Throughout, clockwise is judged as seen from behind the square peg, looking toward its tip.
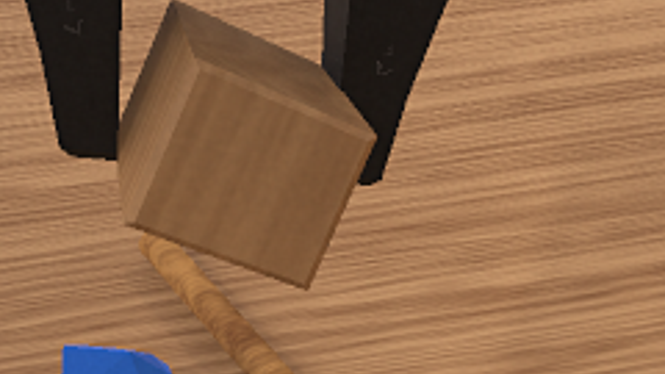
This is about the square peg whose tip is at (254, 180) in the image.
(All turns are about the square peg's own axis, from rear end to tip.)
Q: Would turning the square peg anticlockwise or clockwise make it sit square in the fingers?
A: clockwise
